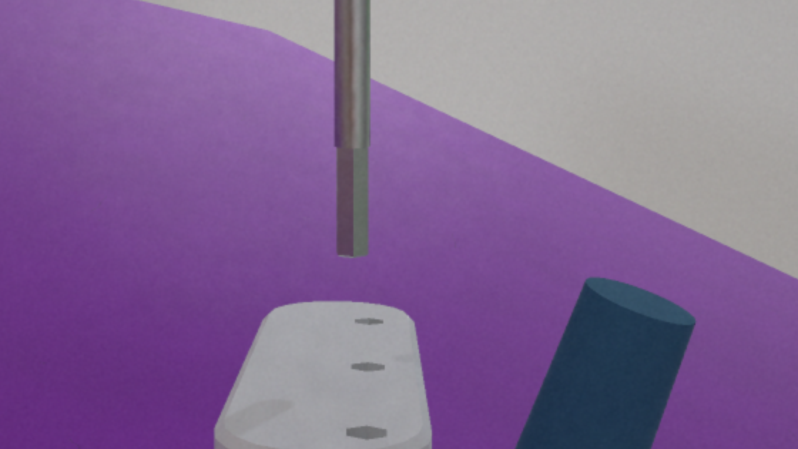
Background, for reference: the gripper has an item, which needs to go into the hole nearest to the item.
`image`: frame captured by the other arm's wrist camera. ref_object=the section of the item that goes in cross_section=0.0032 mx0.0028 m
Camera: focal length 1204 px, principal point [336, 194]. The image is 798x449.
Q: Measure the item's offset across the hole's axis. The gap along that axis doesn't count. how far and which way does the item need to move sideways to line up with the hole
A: 1.7 mm right
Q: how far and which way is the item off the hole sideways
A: 1.7 mm left
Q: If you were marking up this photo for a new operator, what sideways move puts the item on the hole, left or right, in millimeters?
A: Right, 1.7 mm
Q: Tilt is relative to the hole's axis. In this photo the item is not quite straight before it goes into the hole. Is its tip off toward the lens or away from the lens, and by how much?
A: Away from the lens, 5°
